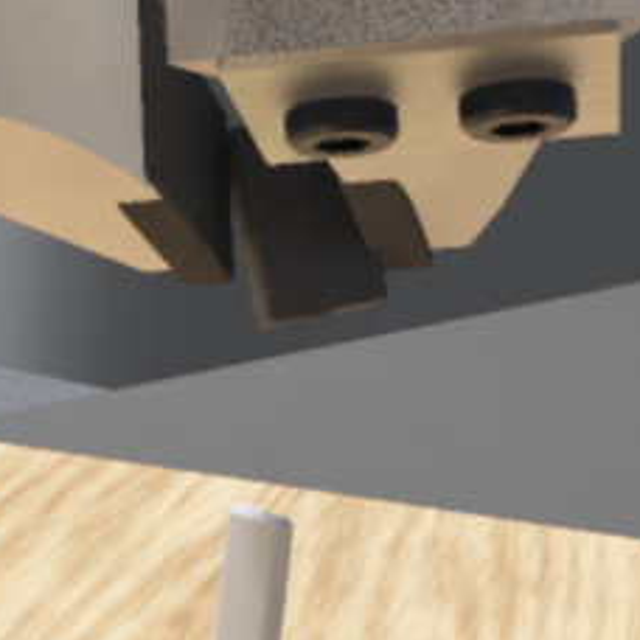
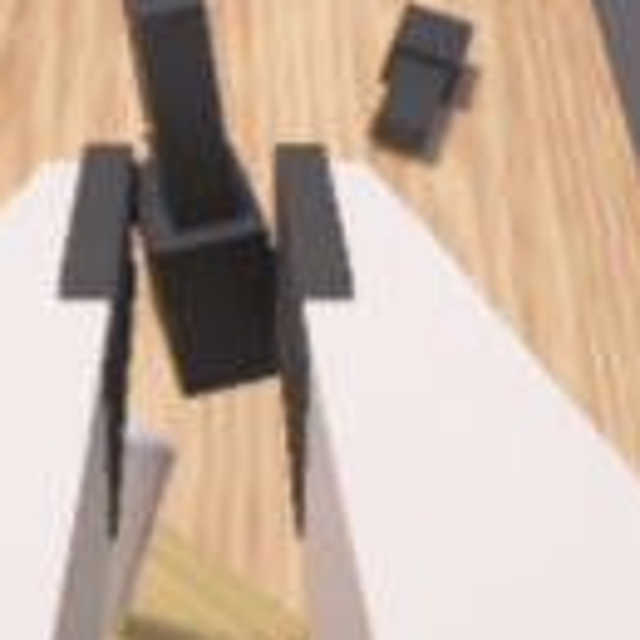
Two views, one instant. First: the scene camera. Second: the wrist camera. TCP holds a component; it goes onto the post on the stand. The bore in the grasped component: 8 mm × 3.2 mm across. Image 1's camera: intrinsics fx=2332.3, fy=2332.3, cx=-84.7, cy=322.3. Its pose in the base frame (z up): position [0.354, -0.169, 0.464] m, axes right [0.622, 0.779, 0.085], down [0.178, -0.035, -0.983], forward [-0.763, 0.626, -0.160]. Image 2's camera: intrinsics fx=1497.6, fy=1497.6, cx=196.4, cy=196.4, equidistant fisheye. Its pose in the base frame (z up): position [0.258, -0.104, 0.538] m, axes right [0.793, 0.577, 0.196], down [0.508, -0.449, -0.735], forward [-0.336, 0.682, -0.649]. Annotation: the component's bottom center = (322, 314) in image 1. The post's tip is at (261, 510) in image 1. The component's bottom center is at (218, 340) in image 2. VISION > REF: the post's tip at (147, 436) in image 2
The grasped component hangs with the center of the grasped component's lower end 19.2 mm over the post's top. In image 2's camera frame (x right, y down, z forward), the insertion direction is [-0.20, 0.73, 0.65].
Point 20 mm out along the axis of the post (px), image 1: (285, 297)
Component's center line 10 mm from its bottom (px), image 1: (298, 205)
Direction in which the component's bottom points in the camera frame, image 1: [0.20, 0.98, -0.05]
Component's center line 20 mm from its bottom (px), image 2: (190, 169)
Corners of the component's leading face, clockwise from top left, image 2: (152, 307), (252, 283), (290, 376), (182, 403)
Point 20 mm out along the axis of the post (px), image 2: (183, 308)
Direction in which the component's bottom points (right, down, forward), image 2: [0.14, 0.82, 0.56]
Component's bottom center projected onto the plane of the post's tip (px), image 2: (181, 461)
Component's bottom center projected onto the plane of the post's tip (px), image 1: (298, 523)

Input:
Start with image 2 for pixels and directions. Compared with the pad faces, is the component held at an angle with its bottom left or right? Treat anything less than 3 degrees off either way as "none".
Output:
Right

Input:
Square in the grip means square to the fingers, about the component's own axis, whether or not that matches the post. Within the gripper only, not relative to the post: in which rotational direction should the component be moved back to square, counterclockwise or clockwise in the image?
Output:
Clockwise

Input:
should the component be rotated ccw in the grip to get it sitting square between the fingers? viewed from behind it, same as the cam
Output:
no

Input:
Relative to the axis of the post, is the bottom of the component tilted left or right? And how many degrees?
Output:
20 degrees right

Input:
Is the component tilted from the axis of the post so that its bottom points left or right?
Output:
Right

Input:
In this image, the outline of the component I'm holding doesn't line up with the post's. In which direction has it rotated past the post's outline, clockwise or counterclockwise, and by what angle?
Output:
Clockwise, 42°.

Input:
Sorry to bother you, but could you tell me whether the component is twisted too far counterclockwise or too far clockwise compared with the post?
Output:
Clockwise

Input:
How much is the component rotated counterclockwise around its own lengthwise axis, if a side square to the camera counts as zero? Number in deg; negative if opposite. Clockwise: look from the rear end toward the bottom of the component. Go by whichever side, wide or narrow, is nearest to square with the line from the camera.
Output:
7

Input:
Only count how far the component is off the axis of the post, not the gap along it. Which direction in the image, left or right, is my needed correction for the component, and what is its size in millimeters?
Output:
Left, 4.2 mm

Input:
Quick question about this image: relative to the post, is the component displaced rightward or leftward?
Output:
It's displaced rightward.

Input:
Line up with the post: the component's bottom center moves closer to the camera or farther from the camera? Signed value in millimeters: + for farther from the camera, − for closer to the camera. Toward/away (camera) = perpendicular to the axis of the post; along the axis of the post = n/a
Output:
2.1
